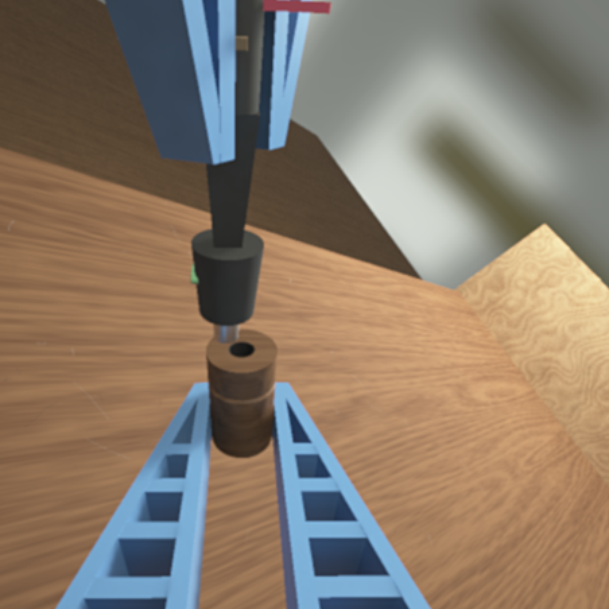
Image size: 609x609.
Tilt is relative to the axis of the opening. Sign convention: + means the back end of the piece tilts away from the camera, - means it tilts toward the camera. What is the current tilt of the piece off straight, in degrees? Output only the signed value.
-3
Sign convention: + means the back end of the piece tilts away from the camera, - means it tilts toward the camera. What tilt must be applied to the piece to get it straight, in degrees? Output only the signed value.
+3
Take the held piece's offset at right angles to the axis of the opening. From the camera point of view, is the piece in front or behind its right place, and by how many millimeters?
In front, 0.8 mm
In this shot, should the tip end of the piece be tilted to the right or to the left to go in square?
It should be tilted to the right.
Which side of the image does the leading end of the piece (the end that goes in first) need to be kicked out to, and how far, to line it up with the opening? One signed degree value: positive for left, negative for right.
-2°
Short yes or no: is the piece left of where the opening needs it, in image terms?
Yes
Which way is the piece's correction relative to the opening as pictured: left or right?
Right
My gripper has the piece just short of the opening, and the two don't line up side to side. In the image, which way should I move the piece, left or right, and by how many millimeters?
Right, 3.0 mm
